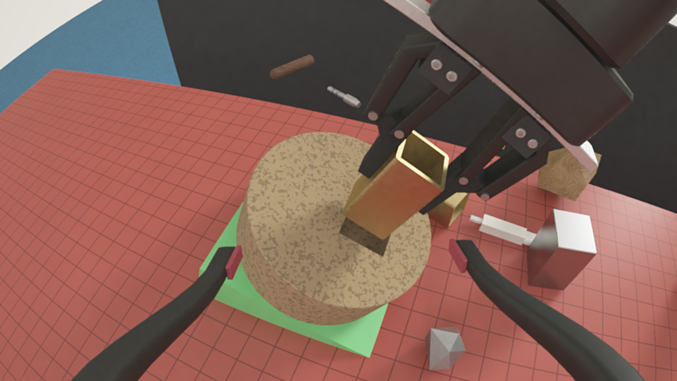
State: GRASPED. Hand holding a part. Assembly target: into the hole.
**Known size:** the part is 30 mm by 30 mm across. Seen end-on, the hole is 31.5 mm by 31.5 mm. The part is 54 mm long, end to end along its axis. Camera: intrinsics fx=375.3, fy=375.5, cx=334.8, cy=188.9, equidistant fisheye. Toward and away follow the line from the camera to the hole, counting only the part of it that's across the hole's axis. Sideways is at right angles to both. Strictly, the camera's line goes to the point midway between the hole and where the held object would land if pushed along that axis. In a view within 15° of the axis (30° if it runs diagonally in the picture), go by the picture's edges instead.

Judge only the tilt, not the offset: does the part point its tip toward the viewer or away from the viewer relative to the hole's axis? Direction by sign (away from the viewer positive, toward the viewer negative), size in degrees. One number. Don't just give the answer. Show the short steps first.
If it were straight, the part would be seen about 39° from end-on
It's seen about 46° from end-on
Its back end leans 46 - 39 = 7° away from the viewer, so its tip points toward the viewer
So: -7

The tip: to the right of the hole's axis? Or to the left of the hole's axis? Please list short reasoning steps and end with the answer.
Tip at (369, 209), hole at (368, 225)
Gap along the axis ≈ 12.9 mm
Pushed straight in, it lands at (360, 219)
Its miss has a component of 9.9 px to the left
Scale that way ≈ 1.58 px/mm
Offset = 9.9 / 1.58 = 6.3 mm
So: left

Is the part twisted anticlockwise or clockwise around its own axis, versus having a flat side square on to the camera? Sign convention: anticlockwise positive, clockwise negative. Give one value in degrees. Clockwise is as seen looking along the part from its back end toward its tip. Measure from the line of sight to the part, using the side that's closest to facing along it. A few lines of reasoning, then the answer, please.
Across its tip, its midline runs from (349, 196) to (389, 222)
Square to the camera, that would run from (352, 191) to (386, 227)
So it's rolled about 19° anticlockwise
So: 19
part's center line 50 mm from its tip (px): (419, 161)
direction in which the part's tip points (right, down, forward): [-0.46, 0.54, 0.71]
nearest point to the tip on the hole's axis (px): (377, 216)
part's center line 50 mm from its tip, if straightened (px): (411, 162)
